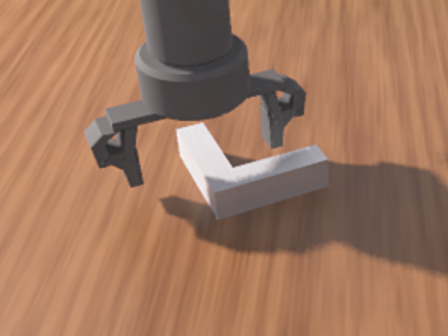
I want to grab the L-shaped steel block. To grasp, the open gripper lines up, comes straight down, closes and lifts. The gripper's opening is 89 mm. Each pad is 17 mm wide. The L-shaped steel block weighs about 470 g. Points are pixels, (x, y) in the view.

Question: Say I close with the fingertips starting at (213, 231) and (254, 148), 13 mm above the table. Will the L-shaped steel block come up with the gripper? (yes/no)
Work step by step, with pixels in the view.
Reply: Way in: clear.
The fingers overlap it by 10 mm from their tips.
Width at the pads: 35 mm
Once gripped, the pads press on it about 20° from head-on.
Weight: about 470 g
Center of mass: (240, 172), 19 mm horizontally from the middle of where it's gripped
The pads can hold that.
Answer: yes
